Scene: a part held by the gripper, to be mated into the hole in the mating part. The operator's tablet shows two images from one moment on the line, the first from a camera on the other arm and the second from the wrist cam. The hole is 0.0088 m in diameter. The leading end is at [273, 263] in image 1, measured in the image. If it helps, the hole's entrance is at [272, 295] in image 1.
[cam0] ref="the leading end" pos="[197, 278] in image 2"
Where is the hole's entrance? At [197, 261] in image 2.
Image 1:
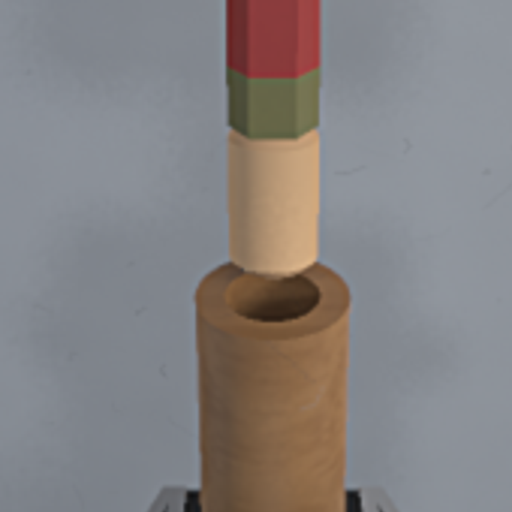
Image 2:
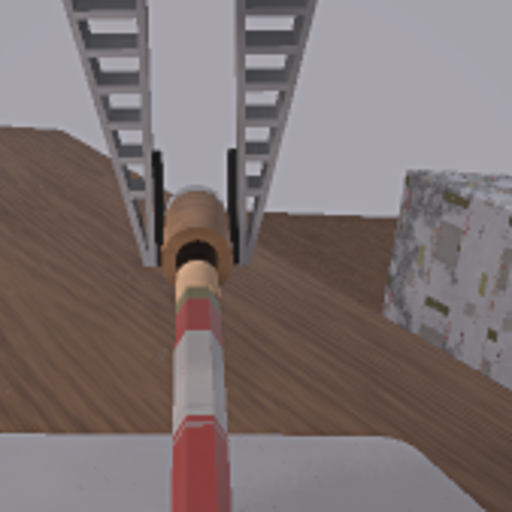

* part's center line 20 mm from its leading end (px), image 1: [273, 57]
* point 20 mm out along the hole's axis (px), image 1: [272, 95]
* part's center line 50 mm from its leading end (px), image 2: [199, 389]
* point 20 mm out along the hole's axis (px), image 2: [197, 289]
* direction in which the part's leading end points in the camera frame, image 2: [-0.03, -0.39, 0.92]
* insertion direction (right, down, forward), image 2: [-0.03, -0.30, 0.95]
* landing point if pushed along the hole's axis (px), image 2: [197, 276]
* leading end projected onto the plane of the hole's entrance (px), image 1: [273, 276]
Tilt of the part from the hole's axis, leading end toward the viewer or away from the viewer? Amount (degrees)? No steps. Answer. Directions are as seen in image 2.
toward, 6 deg
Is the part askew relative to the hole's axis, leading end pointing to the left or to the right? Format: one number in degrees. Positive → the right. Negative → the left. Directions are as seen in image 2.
0
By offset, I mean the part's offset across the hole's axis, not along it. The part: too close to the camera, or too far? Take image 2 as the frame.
Too far
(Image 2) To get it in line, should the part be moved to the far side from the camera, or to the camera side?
To the camera side, 3.2 mm.
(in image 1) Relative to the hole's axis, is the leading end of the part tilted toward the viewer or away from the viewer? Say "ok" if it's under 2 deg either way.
toward
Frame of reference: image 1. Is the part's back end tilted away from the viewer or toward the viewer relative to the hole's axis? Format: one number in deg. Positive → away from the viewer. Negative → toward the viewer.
6
